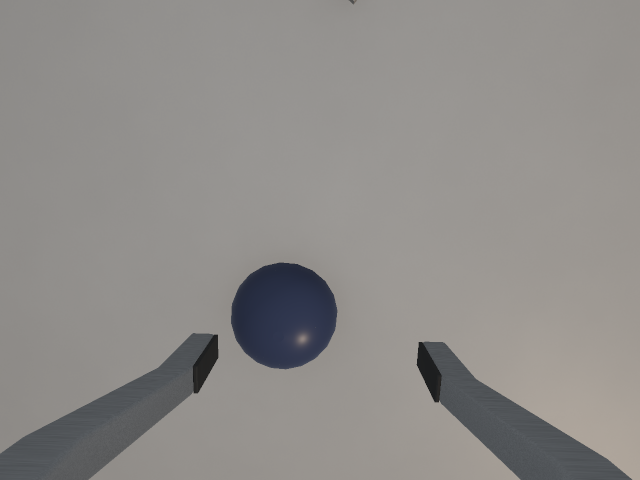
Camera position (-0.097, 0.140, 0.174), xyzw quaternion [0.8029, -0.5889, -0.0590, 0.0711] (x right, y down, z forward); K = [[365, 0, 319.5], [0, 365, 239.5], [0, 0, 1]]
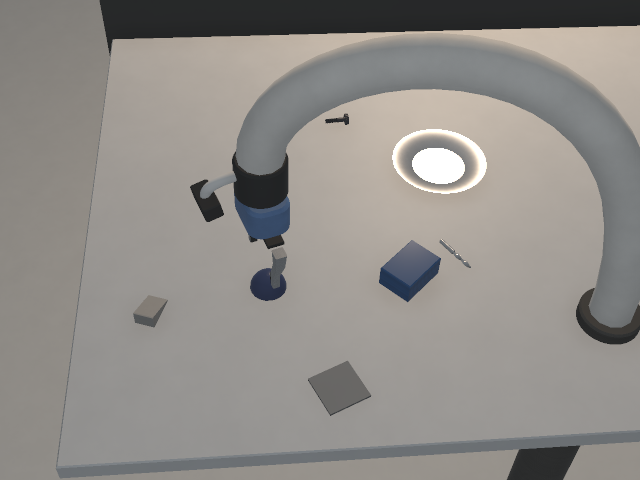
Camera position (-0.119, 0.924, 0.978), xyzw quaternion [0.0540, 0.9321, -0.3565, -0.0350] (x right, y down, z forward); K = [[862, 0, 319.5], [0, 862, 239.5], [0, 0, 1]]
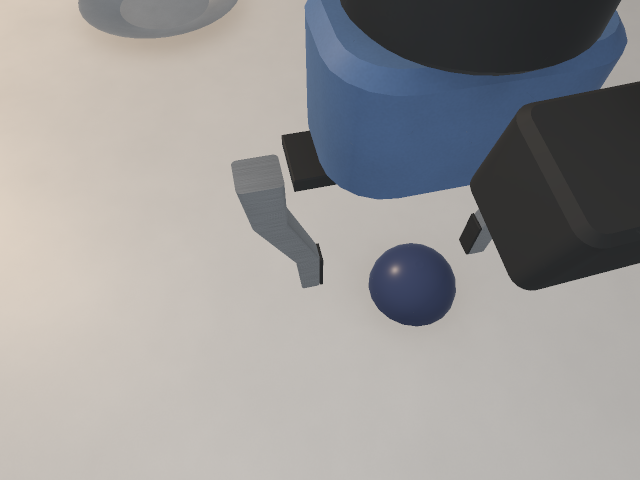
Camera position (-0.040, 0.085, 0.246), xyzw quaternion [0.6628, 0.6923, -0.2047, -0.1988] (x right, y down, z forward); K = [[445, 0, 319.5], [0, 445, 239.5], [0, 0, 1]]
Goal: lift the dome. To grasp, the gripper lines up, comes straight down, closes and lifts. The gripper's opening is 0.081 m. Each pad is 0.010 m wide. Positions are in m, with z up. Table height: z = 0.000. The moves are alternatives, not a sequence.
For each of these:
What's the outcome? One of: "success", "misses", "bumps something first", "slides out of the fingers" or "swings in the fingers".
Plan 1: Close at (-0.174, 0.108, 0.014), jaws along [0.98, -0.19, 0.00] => misses
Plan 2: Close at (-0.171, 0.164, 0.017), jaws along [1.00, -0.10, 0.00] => misses
